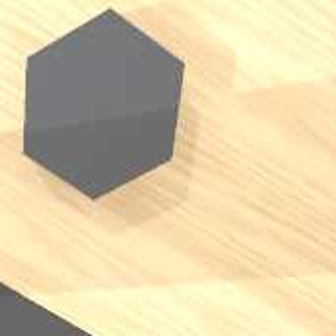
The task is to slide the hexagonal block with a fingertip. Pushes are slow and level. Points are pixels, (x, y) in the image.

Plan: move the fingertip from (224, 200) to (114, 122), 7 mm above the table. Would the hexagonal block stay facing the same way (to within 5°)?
Yes

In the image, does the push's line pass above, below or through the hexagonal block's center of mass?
Through it

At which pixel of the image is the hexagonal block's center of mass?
(97, 109)

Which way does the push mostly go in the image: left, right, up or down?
left
